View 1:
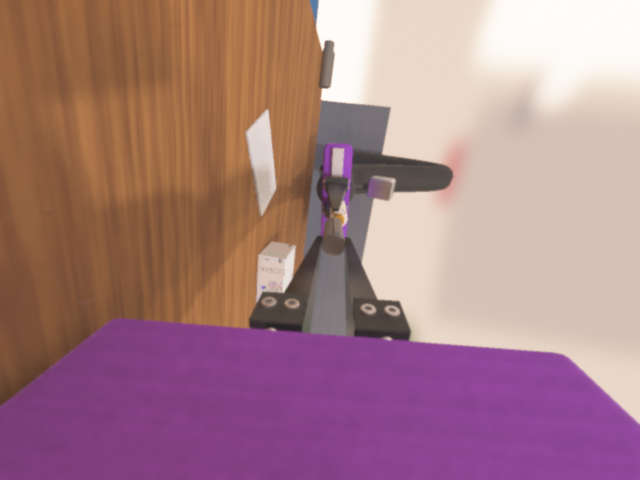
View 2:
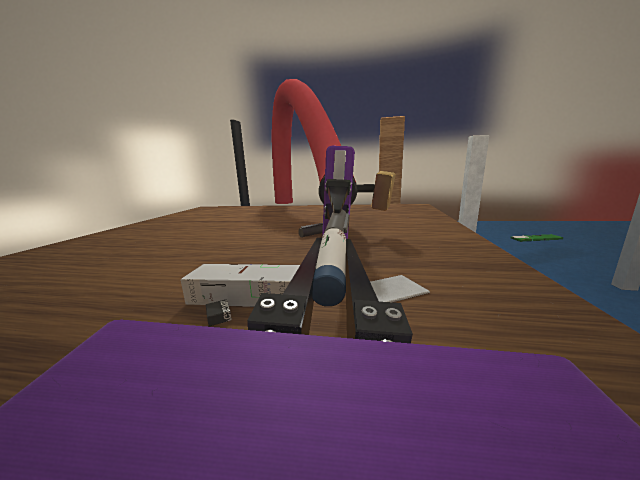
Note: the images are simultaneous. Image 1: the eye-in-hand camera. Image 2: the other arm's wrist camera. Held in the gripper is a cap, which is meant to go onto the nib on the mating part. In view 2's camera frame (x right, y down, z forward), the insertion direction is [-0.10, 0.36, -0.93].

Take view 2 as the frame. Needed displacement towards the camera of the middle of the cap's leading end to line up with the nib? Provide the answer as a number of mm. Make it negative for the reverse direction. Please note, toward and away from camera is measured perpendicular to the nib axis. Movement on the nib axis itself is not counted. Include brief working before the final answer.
View 2: leading end at (333, 236), nib at (335, 232)
View 1: leading end at (332, 225), nib at (338, 223)
Let g be the gap along the axis, d the offset away from view 2's camera, and s the offset to the right in view 2
s ≈ -0.9 mm
In view 2 it looks -3.7 mm out along the axis: 0.33 g - 0.94 d - 0.01 s = -3.7
In view 1 it looks -5.1 mm across the axis (right is positive): -1.0 d + 0.01 s = -5.1
Solving: g = 3.3 mm, d = 5.1 mm
=> 5.1

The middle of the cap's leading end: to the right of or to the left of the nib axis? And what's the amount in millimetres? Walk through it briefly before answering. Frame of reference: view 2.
Leading end at (333, 236), nib at (335, 232)
Gap along the axis ≈ 3.3 mm
Pushed straight on, it lands at (333, 238)
Its miss has a component of 1.1 px to the left
Scale that way ≈ 1.26 px/mm
Offset = 1.1 / 1.26 = 0.9 mm
=> Left, 0.9 mm

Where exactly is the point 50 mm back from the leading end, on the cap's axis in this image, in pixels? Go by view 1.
(333, 242)

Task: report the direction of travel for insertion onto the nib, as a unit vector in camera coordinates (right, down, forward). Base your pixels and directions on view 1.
[0.06, -0.34, 0.94]

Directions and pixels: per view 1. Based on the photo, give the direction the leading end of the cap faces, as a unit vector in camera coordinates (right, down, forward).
[0.04, -0.29, 0.96]

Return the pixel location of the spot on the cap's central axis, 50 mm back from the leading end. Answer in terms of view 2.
(338, 218)

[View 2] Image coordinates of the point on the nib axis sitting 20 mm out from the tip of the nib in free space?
(336, 224)

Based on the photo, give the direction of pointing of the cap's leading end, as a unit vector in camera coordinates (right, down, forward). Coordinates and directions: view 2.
[-0.16, 0.37, -0.92]

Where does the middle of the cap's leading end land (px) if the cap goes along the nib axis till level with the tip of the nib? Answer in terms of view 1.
(332, 224)
